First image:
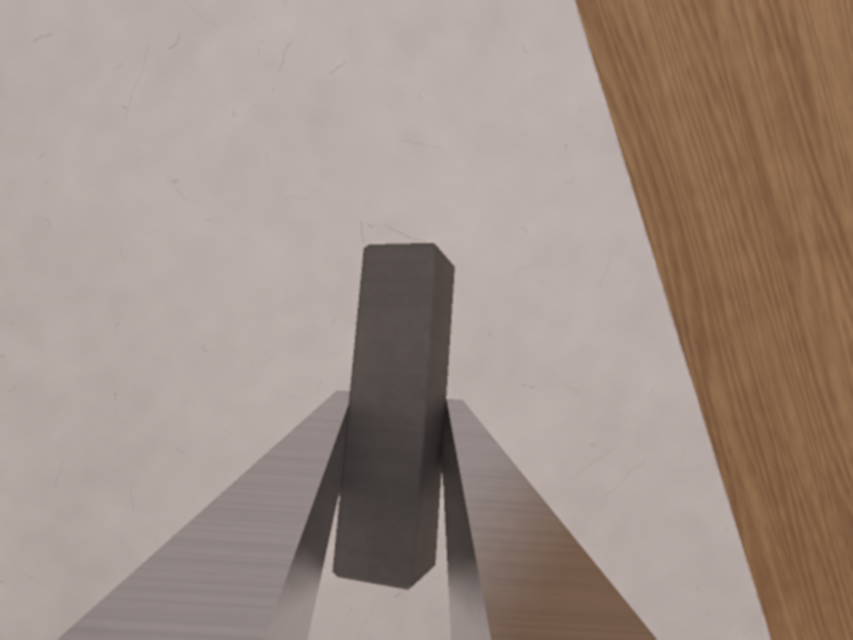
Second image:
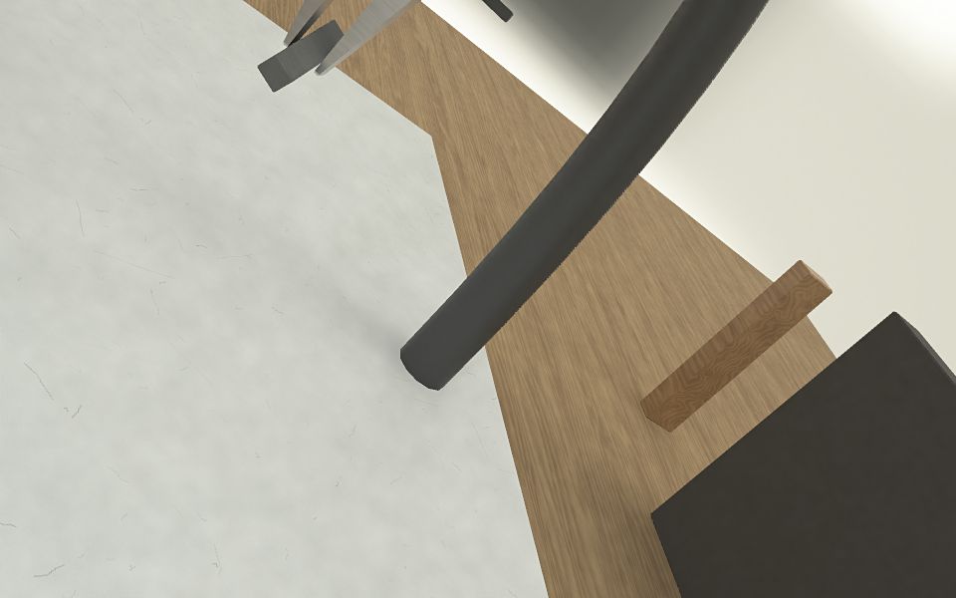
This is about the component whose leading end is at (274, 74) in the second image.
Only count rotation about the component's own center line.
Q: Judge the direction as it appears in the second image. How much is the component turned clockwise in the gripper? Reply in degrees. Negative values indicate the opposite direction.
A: 19.9
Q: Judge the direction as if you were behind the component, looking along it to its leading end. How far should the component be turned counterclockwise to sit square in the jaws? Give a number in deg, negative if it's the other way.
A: -19.9
